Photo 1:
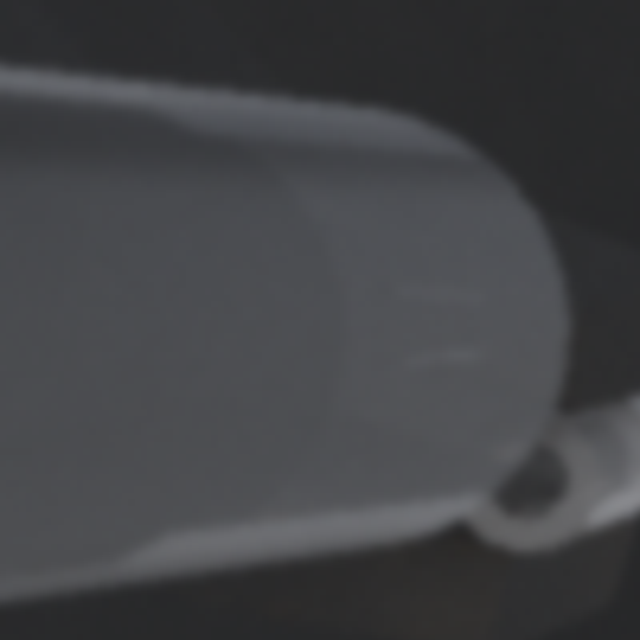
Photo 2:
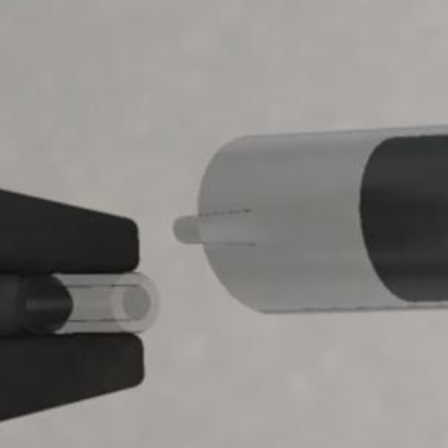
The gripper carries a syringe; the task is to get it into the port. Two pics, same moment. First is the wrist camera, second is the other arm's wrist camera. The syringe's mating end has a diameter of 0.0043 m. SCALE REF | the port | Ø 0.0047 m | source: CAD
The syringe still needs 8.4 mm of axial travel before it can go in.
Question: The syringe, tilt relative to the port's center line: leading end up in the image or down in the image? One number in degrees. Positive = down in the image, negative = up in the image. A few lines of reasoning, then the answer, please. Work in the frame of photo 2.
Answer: Leading end at (184, 230)
30 mm back along its center line: (408, 220)
If it were straight, that would be at (424, 227)
The difference has a component of 5.1 px up in the image
At about 7.98 px/mm, that's 5.1 / 7.98 = 0.6 mm
Its back end leans asin(0.6 / 30) = 1° that way, so its leading end points down in the image
So: 1

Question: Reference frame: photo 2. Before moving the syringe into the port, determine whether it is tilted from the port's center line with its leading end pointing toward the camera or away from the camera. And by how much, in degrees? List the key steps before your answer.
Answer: If it were straight, the syringe would be seen about 55° from end-on
It's seen about 47° from end-on
Its back end leans 55 - 47 = 8° toward the camera, so its leading end points away from the camera
So: away, 8°

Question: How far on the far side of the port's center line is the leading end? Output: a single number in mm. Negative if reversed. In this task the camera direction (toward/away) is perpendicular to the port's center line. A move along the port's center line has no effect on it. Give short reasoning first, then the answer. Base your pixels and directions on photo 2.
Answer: Photo 2: leading end at (184, 230), port at (136, 302)
Photo 1: leading end at (470, 325), port at (525, 480)
Let g be the gap along the axis, d the offset away from photo 2's camera, and s the offset downward in photo 2
s ≈ -9.3 mm
In photo 2 it looks 5.0 mm out along the axis: 0.8 g + 0.61 d + 0.03 s = 5.0
In photo 1 it looks -0.5 mm out along the axis: 0.33 g - 0.76 d + 0.55 s = -0.5
Solving: g = 8.4 mm, d = -2.4 mm
So: -2.4
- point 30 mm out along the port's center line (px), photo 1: (304, 557)
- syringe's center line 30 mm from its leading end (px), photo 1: (121, 331)
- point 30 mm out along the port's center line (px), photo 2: (370, 299)
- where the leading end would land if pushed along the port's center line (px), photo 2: (115, 230)
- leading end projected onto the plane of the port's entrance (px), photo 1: (524, 314)
